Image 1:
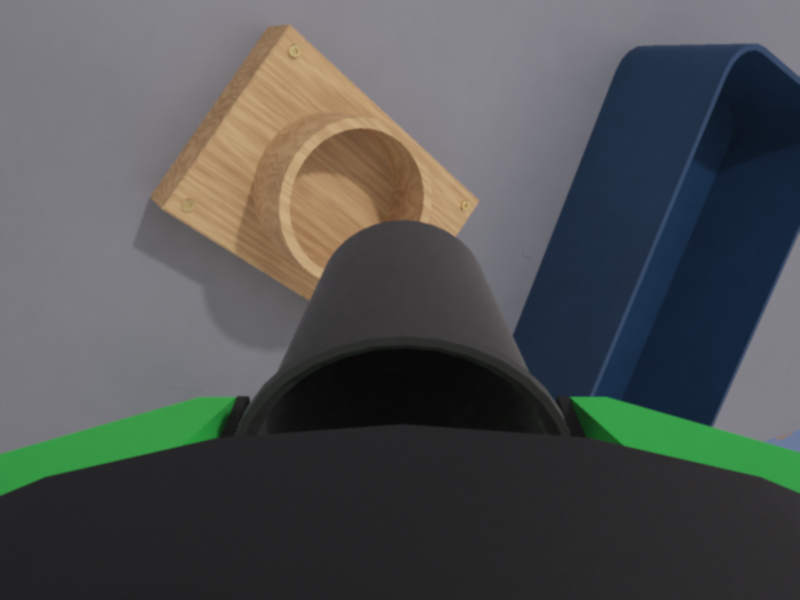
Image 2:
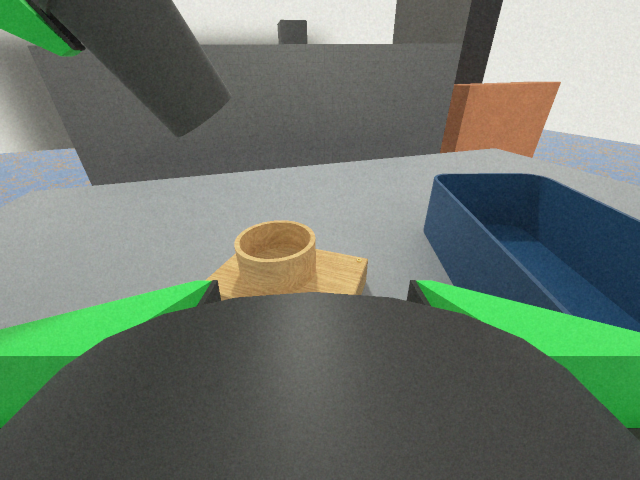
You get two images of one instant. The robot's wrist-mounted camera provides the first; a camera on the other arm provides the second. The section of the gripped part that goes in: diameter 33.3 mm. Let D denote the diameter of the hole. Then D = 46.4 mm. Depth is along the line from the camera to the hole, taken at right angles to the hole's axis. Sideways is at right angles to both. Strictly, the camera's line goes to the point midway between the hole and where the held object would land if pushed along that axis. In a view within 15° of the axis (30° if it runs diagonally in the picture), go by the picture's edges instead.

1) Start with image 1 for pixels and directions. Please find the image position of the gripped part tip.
[402, 301]
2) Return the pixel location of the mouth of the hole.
[360, 204]
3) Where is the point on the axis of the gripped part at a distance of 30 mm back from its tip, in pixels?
[402, 382]
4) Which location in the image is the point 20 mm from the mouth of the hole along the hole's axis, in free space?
[391, 217]
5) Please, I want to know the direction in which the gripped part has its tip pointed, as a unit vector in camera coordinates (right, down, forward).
[0.00, -0.41, 0.91]
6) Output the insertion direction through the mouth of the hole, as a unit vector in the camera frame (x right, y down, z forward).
[-0.49, -0.30, 0.82]
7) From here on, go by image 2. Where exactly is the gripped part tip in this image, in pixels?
[203, 115]
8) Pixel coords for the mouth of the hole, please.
[275, 238]
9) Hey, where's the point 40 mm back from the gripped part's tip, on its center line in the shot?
[129, 22]
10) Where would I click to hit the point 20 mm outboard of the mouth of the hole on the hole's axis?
[272, 210]
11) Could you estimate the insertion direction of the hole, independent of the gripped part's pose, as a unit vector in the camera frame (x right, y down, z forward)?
[0.03, 0.86, 0.51]
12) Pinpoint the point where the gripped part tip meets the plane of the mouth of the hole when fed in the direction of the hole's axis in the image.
[231, 248]
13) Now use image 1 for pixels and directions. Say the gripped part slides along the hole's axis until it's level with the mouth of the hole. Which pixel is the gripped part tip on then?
[274, 221]
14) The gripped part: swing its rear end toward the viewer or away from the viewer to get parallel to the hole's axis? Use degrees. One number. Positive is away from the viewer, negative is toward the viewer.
24
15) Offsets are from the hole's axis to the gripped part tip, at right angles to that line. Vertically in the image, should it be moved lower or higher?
Higher
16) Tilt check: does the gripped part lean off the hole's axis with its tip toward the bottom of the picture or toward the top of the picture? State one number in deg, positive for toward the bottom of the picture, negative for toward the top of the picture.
-18
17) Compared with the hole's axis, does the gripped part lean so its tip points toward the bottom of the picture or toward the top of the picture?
Up
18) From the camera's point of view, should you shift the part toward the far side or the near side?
The far side
